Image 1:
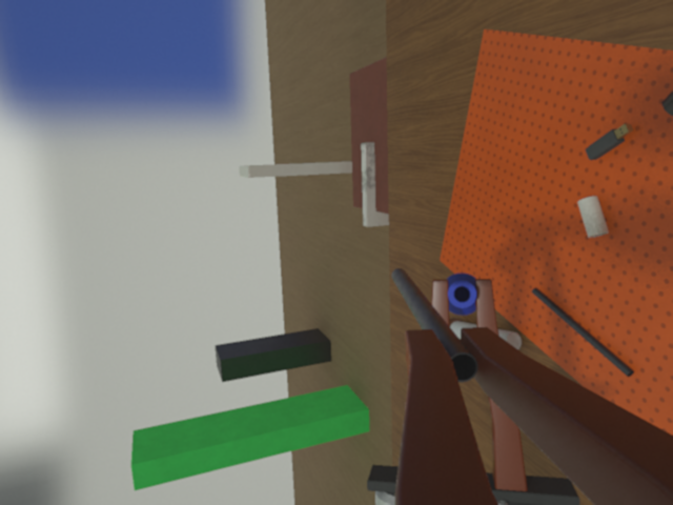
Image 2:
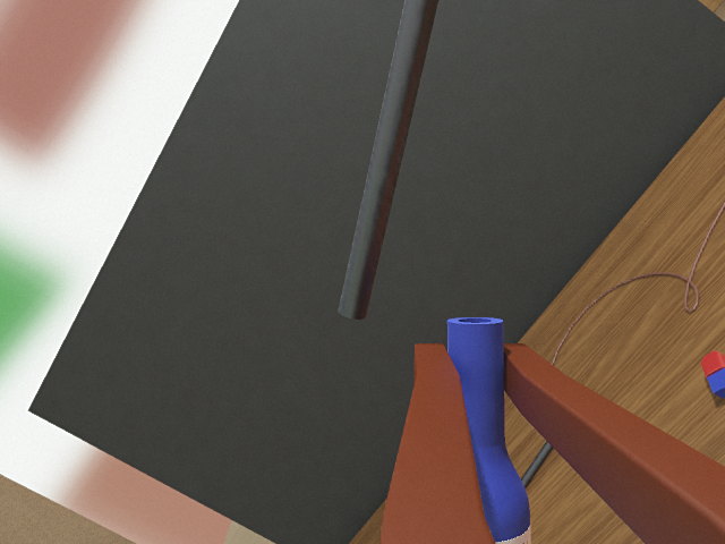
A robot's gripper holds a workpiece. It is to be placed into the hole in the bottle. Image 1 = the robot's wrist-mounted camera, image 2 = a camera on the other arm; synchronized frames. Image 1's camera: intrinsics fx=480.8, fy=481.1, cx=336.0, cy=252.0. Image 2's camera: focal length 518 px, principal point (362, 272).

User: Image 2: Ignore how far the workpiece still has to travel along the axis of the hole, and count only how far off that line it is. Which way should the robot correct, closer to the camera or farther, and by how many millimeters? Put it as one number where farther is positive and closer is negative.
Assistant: -7.3 mm
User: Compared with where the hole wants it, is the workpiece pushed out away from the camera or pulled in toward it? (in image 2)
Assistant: Pushed out
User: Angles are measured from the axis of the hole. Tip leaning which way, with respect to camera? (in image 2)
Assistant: Away from the camera.
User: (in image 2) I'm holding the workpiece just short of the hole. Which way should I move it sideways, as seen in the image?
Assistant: Right.
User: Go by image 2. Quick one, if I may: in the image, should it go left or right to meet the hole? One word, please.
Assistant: right
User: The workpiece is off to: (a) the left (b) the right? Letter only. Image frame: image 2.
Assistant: a
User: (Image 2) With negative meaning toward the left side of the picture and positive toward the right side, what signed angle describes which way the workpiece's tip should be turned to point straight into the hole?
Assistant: +14.6°
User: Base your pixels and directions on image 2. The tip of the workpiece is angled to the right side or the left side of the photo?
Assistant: It is angled to the left side.
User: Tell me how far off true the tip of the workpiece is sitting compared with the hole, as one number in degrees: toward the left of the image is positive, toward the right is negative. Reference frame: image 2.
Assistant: 14.6°
